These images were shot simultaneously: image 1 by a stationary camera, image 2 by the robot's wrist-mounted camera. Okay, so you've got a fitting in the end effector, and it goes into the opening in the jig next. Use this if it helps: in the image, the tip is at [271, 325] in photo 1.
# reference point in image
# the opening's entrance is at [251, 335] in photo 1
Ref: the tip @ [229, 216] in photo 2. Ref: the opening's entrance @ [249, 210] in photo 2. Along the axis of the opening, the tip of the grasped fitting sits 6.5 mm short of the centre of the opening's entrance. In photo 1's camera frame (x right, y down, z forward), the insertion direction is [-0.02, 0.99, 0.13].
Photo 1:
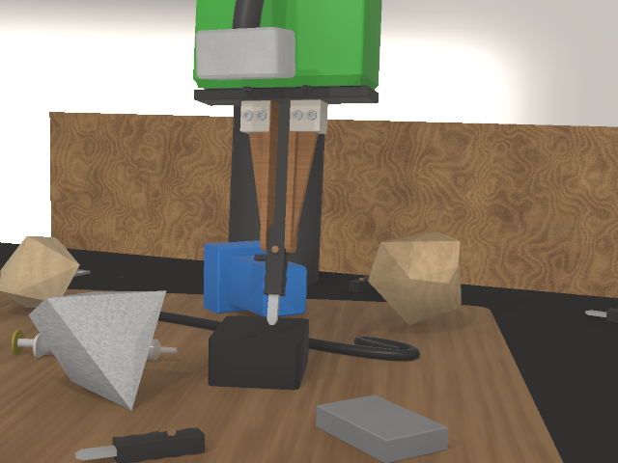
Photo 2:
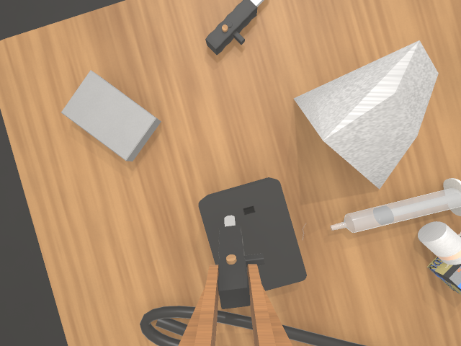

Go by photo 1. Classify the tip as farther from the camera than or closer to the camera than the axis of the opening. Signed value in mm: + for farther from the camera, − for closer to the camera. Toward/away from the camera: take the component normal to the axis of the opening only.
-2.3
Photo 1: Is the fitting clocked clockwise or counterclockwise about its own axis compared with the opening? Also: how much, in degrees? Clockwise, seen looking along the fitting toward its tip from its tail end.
9° clockwise
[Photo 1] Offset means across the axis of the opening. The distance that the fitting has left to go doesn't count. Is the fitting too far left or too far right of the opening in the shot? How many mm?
Right, 10.8 mm
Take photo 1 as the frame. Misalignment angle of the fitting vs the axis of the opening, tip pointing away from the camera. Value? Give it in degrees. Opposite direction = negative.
-19
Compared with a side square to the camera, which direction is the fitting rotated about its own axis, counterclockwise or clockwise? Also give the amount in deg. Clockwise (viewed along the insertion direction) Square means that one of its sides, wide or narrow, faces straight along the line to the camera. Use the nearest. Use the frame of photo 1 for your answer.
Can't tell exactly from this view: probably between 30° clockwise and 17° counterclockwise. A closer look or another angle would help.
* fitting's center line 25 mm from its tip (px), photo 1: [275, 278]
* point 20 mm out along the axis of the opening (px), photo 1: [252, 298]
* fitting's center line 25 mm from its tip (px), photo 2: [231, 245]
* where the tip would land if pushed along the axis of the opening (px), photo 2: [230, 214]
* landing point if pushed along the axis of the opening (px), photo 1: [271, 336]
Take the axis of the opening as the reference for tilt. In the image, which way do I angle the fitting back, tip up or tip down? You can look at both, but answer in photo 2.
Tip down
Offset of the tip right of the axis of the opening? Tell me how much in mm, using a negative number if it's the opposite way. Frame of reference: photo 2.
-10.8
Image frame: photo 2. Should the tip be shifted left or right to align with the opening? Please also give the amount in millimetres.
10.8 mm right
